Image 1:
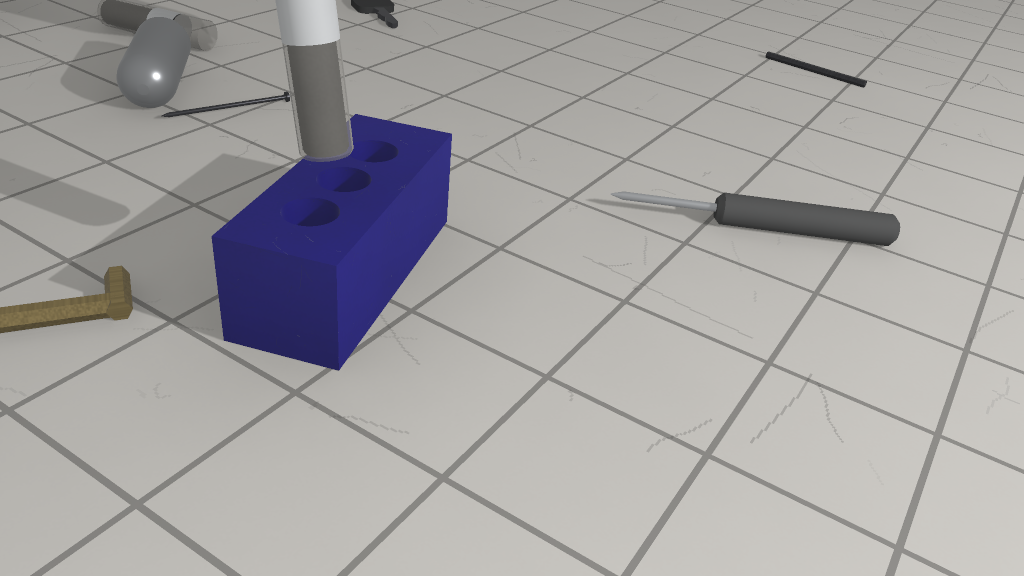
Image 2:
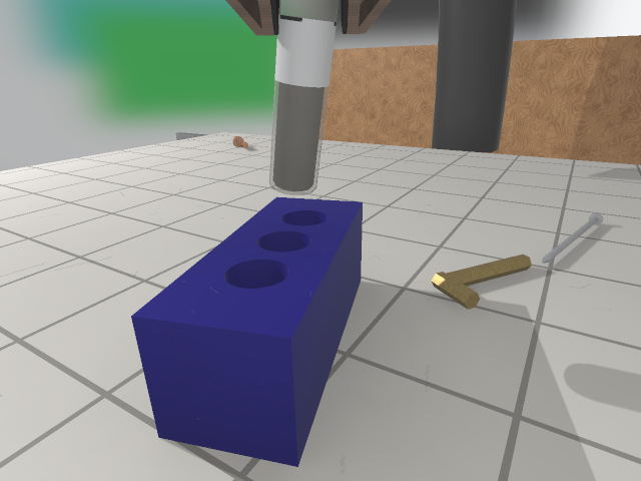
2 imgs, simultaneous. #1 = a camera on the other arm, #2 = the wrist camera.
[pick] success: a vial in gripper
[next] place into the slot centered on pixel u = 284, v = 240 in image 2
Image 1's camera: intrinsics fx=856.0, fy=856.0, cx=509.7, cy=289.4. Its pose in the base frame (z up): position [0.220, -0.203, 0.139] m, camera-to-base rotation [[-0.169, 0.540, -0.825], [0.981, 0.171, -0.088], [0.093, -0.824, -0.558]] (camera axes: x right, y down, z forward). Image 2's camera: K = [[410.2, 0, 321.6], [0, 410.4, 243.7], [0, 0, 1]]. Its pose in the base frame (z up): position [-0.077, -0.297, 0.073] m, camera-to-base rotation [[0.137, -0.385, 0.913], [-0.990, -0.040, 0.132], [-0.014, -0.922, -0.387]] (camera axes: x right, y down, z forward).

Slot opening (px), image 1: (343, 179)
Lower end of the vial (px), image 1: (327, 153)
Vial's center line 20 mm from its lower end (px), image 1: (315, 73)
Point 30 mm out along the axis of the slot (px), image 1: (341, 70)
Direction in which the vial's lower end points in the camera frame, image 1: [0.03, 0.89, 0.46]
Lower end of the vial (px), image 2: (292, 187)
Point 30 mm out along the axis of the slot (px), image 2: (278, 125)
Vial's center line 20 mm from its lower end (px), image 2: (299, 114)
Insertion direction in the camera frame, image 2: [0.01, 0.92, 0.39]
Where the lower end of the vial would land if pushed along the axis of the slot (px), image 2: (294, 227)
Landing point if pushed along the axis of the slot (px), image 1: (328, 196)

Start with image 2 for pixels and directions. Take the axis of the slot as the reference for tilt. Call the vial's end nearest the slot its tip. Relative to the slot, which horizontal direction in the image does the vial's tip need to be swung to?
Right

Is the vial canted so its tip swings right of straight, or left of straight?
Left

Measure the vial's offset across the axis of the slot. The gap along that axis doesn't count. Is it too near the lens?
No

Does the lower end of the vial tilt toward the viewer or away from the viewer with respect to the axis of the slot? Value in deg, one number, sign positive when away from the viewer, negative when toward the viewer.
7

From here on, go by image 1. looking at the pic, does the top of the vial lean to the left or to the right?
left

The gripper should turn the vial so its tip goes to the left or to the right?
So the tip goes to the left.

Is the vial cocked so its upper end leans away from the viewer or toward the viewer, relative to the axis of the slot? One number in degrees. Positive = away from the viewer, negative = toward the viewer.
8

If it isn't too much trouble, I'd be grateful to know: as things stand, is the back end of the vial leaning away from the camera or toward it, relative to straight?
Away
